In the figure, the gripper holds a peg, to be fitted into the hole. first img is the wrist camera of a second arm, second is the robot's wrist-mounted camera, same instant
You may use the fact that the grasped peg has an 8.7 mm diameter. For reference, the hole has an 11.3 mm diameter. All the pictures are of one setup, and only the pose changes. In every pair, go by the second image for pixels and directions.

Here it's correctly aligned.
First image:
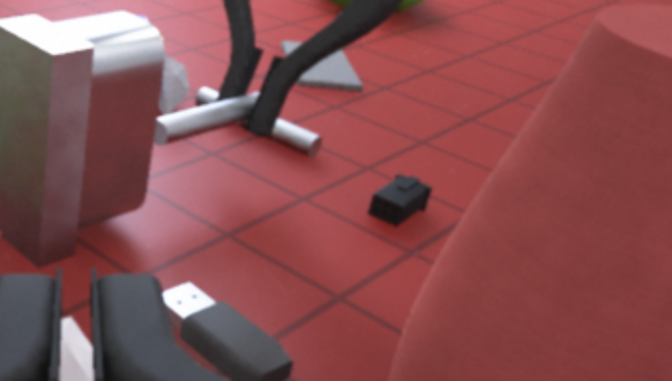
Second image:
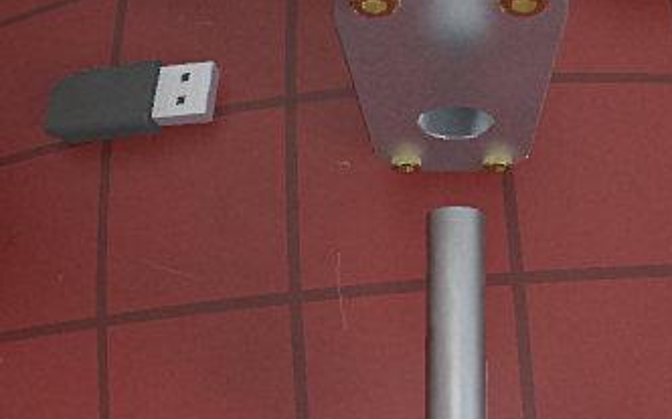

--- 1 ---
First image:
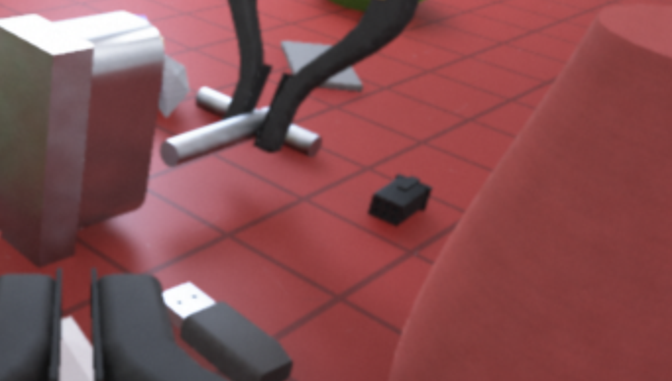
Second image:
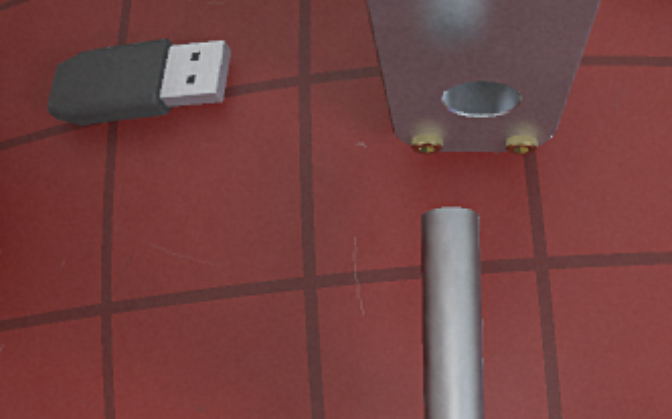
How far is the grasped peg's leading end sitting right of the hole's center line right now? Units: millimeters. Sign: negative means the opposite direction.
-4.8

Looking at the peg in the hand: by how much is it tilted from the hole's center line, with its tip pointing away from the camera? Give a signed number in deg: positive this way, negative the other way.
1

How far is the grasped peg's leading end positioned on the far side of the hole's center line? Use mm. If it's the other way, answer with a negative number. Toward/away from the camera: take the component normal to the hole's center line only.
5.9

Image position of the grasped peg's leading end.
[450, 217]
